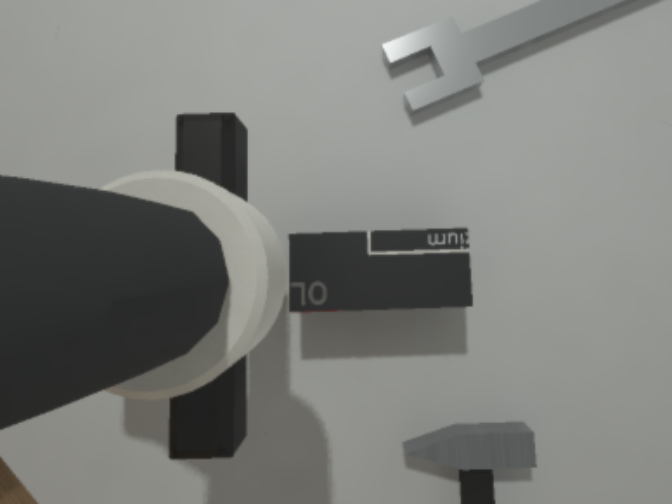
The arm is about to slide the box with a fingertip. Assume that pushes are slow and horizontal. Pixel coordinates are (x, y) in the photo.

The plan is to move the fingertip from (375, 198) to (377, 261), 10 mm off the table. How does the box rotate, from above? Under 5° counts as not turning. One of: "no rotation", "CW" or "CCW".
no rotation
